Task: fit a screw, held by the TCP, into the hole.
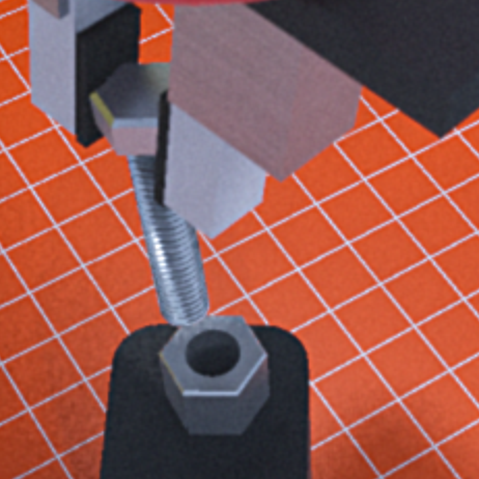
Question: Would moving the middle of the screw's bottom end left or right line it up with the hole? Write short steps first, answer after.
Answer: Tip at (185, 308), hole at (212, 353)
Gap along the axis ≈ 12.6 mm
Pushed straight in, it lands at (191, 350)
Its miss has a component of 21.1 px left
Scale that way ≈ 6.11 px/mm
Offset = 21.1 / 6.11 = 3.5 mm
Final answer: right
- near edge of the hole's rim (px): (216, 376)
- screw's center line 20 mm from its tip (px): (168, 223)
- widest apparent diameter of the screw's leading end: 49 px
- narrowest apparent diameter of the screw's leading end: 37 px
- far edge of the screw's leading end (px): (182, 290)
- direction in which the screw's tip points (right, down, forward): [0.04, 0.63, 0.77]
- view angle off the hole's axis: 32°
